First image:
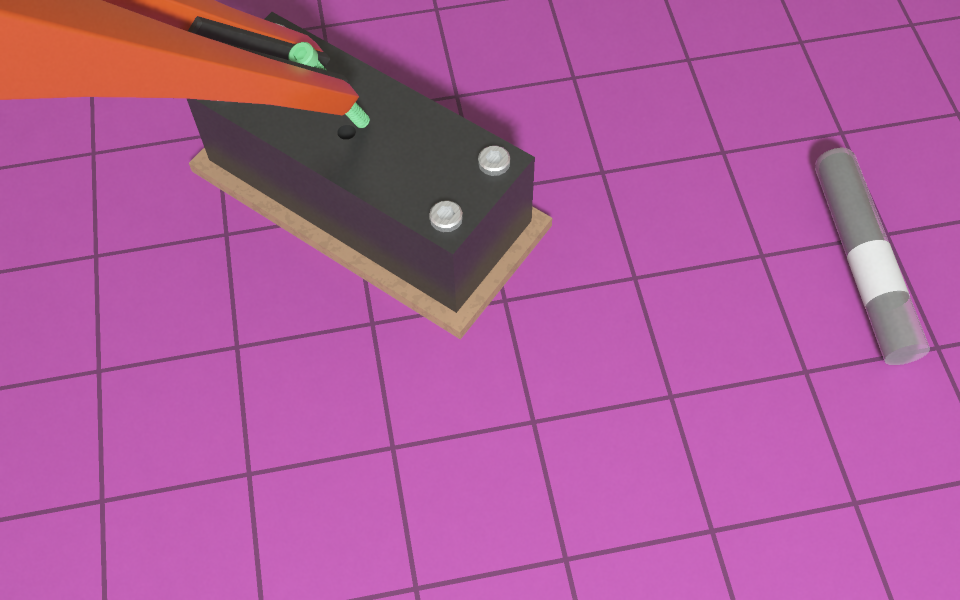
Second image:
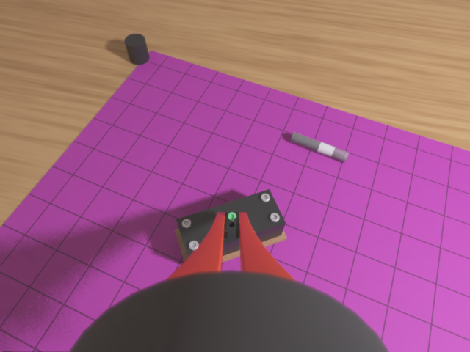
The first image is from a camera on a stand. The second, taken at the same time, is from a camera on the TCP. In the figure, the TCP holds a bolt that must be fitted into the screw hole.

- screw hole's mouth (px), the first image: [346, 132]
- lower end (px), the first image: [362, 121]
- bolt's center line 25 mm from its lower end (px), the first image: [303, 57]
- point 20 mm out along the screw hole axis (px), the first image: [333, 60]
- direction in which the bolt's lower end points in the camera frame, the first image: [0.31, 0.29, 0.91]
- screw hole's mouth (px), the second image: [231, 224]
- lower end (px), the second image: [231, 218]
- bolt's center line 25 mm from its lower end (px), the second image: [231, 216]
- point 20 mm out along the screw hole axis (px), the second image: [232, 211]
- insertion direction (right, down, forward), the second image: [-0.02, 0.52, 0.86]
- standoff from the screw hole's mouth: 0.6 mm
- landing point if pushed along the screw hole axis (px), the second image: [231, 219]
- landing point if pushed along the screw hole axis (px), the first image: [363, 123]

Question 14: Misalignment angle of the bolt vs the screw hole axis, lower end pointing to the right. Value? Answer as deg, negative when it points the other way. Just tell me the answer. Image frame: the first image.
+19

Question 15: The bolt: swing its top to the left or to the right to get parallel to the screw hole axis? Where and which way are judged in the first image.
right

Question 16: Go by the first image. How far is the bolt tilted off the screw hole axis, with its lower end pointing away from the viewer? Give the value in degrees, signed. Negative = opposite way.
+8

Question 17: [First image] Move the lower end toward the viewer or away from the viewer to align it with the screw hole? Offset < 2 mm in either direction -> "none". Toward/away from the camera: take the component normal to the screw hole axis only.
none

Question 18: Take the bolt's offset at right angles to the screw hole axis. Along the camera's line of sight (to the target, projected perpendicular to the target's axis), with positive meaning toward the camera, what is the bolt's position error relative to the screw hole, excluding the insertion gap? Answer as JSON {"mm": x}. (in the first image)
{"mm": -1.5}
